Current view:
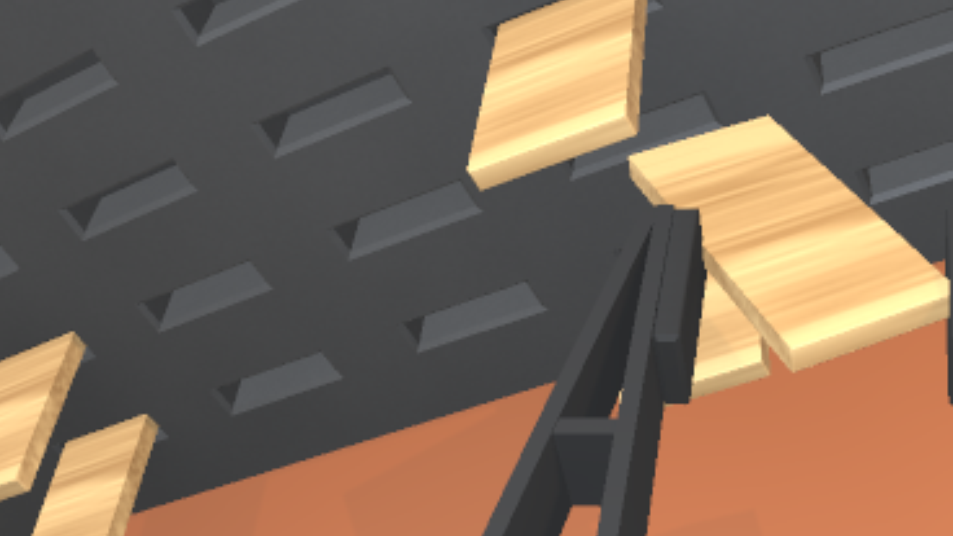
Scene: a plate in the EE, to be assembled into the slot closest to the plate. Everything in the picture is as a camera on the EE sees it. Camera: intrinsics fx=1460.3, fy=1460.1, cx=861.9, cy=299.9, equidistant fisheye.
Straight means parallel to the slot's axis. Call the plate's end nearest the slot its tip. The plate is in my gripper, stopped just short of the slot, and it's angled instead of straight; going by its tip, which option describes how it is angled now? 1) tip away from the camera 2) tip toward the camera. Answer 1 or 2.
1

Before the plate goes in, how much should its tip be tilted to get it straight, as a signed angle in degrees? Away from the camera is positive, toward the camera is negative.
-12°

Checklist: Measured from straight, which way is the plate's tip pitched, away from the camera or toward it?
The tip is pitched 12° away from the camera.

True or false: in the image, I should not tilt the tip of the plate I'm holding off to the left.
True

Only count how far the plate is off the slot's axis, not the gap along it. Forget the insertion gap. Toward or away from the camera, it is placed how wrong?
Too much toward the camera

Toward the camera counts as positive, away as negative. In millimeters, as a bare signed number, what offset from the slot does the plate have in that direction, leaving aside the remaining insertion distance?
2.6

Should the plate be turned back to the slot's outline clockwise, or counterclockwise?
counterclockwise

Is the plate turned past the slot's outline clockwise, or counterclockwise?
clockwise

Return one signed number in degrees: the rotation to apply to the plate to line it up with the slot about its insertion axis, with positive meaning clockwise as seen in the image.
-18

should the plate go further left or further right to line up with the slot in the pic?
further left

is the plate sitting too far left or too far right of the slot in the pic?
too far right

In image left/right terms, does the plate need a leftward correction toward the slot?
Yes
